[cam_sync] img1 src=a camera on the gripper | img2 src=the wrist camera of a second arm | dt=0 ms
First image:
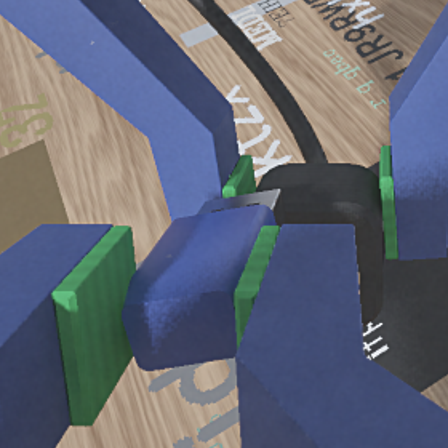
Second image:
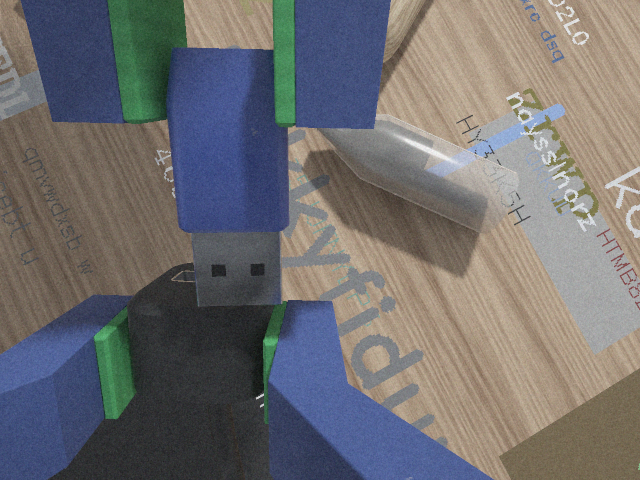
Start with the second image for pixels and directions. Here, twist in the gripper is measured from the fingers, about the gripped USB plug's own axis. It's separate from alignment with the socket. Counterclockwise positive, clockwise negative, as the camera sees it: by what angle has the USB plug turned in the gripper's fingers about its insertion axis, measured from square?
10°

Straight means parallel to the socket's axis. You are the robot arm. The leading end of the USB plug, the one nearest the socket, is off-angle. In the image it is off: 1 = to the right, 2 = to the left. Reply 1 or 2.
1

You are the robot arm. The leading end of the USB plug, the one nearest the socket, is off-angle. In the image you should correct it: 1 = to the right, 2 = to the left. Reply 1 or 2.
2

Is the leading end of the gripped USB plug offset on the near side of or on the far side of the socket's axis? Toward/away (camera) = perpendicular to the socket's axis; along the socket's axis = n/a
near side

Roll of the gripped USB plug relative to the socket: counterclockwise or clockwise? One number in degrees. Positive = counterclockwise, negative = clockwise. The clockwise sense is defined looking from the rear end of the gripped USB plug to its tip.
10

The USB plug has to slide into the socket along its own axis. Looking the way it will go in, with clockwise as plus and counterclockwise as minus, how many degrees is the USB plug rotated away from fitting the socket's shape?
-10°

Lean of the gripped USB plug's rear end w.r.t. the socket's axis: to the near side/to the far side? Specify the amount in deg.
near side, 5°

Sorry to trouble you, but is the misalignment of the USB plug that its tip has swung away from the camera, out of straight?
Yes

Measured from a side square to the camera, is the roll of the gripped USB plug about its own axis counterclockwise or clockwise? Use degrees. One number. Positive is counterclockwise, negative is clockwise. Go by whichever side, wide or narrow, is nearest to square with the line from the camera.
-7
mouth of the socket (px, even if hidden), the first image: [319, 285]
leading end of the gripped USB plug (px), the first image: [245, 207]
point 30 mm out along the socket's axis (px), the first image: [296, 424]
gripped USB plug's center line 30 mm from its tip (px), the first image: [192, 313]
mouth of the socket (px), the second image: [210, 277]
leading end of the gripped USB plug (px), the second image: [241, 299]
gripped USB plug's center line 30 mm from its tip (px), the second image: [229, 83]
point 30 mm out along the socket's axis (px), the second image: [203, 110]
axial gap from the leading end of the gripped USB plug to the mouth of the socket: 2.7 mm
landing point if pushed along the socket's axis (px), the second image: [242, 316]
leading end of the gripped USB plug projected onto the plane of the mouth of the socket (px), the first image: [249, 199]
